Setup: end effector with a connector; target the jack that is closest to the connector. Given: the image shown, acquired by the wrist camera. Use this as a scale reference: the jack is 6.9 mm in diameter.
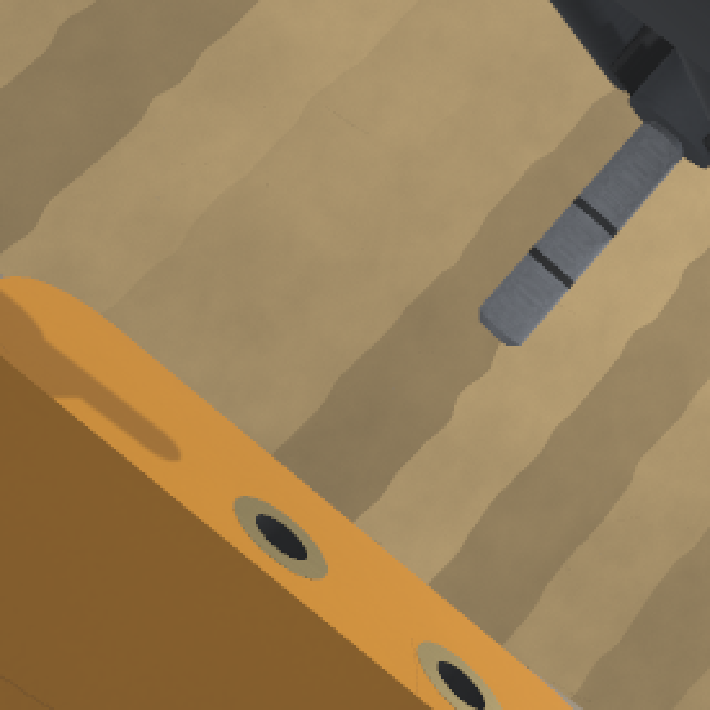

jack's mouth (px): (281, 537)
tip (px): (493, 333)
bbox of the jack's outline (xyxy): [255, 514, 307, 560]
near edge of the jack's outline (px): (273, 546)
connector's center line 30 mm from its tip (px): (667, 134)
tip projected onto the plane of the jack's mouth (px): (302, 553)
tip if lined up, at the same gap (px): (475, 317)
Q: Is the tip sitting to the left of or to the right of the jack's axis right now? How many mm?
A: right, 3 mm
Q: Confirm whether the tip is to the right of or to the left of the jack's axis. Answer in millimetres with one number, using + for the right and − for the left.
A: 3
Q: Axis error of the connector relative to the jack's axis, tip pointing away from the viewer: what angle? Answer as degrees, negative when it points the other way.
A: 0
